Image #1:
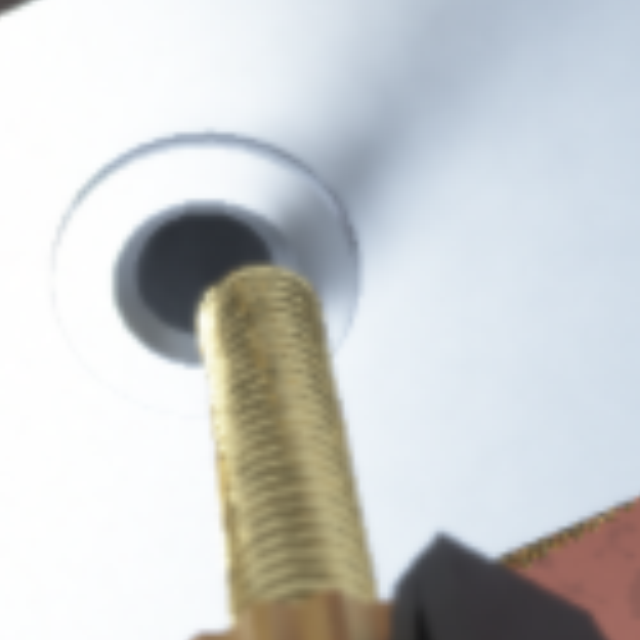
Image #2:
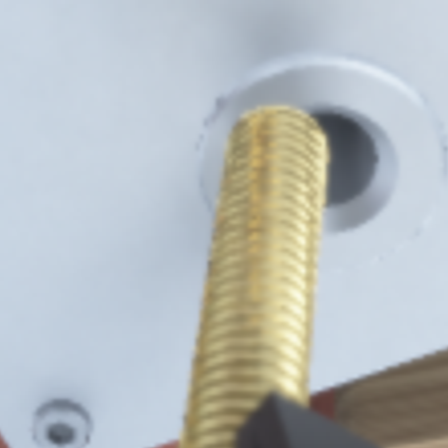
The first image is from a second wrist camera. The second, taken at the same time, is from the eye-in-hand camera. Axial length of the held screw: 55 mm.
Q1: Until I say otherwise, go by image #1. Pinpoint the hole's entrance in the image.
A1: (205, 285)
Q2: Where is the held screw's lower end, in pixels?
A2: (262, 319)
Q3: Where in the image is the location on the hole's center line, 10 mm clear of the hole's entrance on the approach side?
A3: (205, 362)
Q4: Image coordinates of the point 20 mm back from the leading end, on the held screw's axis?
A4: (284, 476)
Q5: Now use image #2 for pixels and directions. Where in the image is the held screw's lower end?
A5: (277, 146)
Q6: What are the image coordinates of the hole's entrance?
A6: (322, 170)
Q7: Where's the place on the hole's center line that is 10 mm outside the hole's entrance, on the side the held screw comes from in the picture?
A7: (321, 242)
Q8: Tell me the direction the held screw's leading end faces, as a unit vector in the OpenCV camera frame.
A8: [0.09, -0.56, 0.82]
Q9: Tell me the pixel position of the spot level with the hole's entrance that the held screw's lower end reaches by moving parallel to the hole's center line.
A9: (277, 144)
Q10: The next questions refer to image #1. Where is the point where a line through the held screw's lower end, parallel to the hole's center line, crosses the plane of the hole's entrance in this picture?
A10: (262, 316)
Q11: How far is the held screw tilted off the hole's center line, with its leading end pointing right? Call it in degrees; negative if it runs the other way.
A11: -2
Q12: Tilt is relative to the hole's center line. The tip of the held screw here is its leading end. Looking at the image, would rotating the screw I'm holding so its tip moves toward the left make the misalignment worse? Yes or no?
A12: Yes
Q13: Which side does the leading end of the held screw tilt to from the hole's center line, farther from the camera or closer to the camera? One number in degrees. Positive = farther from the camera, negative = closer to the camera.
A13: 2
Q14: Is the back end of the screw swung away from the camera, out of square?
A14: No
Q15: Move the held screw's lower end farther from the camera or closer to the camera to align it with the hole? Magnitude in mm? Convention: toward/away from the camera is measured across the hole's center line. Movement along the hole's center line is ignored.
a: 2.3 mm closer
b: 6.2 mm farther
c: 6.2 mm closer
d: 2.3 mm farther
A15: a
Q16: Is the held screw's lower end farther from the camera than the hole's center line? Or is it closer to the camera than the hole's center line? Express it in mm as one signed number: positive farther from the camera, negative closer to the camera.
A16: 2.3
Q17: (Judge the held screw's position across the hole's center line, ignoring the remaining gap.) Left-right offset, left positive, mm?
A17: -3.5 mm
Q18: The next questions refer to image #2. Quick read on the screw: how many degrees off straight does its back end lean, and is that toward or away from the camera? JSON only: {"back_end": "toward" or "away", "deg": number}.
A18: {"back_end": "away", "deg": 2}
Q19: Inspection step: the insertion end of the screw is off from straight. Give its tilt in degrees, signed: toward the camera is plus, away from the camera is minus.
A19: 2°
